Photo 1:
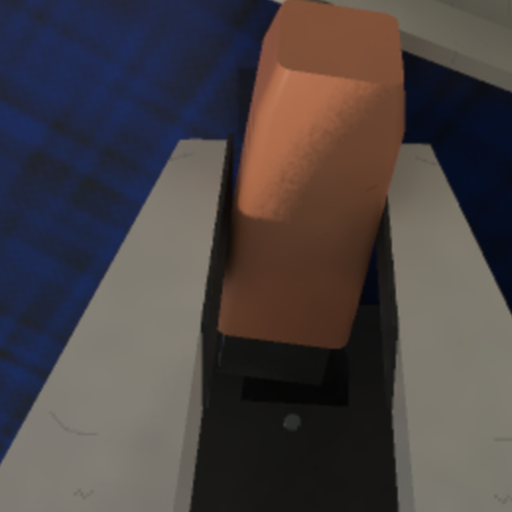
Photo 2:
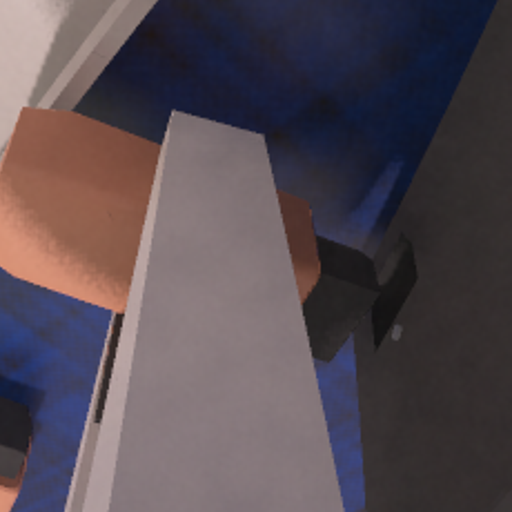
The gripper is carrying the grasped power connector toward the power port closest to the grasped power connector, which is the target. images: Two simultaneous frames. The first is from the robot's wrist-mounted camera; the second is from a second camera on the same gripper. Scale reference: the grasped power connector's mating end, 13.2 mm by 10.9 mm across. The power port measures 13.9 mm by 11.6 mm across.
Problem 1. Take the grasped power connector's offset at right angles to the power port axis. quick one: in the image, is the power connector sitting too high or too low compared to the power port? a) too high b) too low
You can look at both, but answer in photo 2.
b

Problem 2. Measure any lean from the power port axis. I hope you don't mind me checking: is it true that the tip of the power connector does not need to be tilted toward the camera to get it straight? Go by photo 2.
No

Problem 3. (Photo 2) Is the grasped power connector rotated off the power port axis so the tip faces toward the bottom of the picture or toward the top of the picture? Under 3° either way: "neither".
Down

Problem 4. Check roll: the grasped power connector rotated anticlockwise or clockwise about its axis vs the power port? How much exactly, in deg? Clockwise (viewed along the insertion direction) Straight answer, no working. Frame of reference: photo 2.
Anticlockwise, 3°

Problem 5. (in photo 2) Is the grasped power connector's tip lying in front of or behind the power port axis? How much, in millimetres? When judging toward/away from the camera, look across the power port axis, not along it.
Behind, 1.6 mm

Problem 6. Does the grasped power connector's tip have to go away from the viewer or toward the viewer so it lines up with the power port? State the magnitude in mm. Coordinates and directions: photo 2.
Toward, 1.6 mm

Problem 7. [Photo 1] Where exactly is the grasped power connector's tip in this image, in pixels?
[271, 342]

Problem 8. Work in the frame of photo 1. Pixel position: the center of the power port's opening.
[297, 365]

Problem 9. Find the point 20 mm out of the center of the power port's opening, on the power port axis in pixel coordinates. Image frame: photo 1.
[301, 246]

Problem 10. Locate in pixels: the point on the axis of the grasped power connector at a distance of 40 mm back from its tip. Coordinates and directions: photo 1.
[326, 100]

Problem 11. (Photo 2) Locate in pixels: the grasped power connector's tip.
[350, 301]

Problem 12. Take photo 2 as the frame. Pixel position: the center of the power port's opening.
[391, 286]

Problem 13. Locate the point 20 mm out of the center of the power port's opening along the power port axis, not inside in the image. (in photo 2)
[247, 251]

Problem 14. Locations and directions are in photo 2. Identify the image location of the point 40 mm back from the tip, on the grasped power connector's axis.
[63, 200]

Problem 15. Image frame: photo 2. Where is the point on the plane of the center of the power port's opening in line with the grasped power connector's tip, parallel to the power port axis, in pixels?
[382, 309]

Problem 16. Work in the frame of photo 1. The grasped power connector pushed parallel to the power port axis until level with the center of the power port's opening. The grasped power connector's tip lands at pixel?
[271, 369]

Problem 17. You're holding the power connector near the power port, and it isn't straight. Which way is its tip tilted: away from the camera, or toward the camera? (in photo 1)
away

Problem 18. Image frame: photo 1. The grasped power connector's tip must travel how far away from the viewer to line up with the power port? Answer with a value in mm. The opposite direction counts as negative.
0.6
